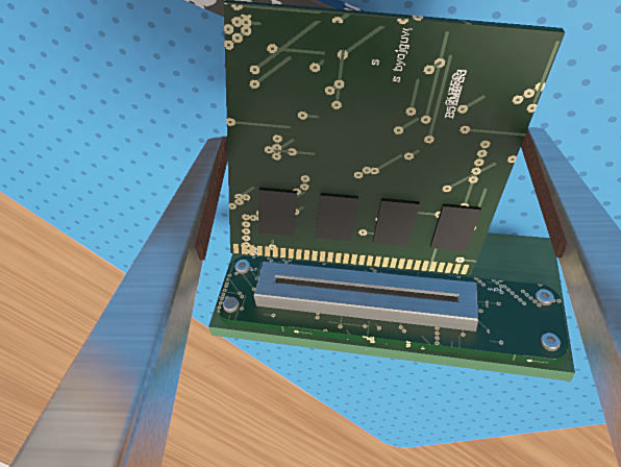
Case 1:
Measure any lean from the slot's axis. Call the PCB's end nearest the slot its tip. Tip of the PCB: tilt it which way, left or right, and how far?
9° to the right
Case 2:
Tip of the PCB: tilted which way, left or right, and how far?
9° to the left
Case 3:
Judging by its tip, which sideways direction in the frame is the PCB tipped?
Left
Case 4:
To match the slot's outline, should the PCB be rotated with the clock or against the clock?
with
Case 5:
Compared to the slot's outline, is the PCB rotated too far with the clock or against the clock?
against
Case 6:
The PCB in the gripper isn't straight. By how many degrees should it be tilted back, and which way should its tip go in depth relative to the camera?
4°, tip away from the camera
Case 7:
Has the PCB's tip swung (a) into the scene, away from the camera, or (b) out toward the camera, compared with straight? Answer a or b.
b
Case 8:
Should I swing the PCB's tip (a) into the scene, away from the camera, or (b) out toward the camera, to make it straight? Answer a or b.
a
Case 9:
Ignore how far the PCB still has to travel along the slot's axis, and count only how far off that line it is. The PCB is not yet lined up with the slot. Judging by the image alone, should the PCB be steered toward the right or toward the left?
Toward the right
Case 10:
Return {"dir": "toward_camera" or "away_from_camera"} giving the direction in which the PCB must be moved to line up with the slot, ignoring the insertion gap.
{"dir": "away_from_camera"}
